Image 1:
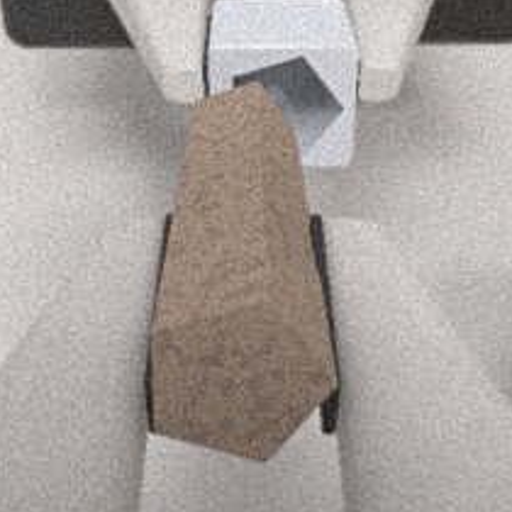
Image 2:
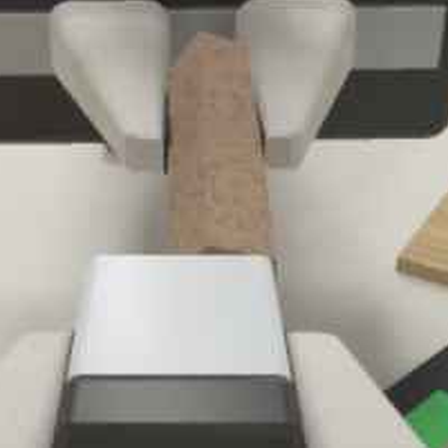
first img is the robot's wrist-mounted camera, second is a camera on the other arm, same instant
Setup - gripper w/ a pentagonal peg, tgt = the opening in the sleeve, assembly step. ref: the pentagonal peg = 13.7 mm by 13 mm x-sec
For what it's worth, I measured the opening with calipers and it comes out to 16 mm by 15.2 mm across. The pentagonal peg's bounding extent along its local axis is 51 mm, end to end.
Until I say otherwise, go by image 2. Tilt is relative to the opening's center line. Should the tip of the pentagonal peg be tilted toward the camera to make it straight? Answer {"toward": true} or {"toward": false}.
{"toward": true}

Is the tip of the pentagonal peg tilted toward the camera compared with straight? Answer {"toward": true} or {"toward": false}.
{"toward": false}

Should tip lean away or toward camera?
toward

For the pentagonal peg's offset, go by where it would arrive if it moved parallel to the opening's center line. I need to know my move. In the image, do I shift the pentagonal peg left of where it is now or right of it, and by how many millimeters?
Left of it, 5.7 mm
